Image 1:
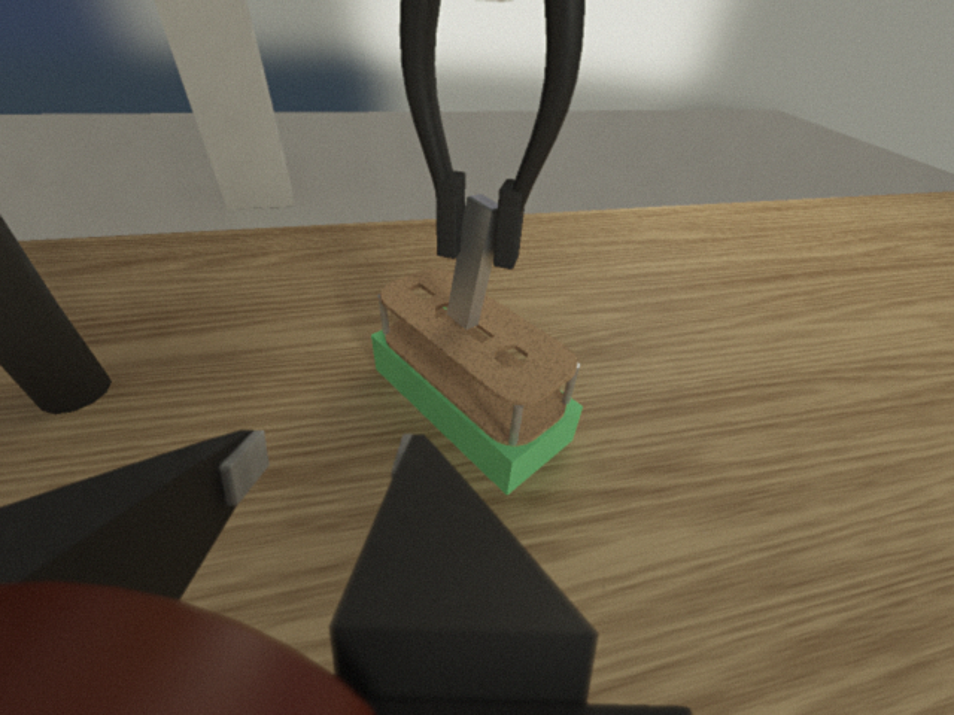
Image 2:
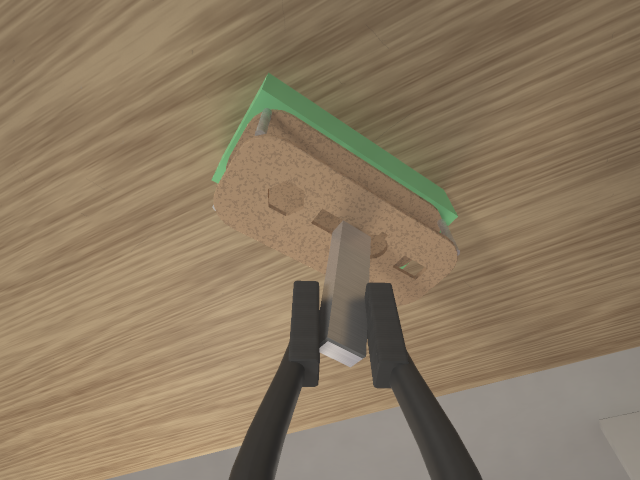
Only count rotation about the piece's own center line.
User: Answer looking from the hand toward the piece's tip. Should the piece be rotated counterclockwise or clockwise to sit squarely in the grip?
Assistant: Counterclockwise
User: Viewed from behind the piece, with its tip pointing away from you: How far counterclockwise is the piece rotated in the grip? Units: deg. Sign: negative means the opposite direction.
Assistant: -30
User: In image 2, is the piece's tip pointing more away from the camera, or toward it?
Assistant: Away
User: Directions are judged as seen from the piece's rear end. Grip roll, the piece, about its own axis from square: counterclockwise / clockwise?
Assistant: Clockwise
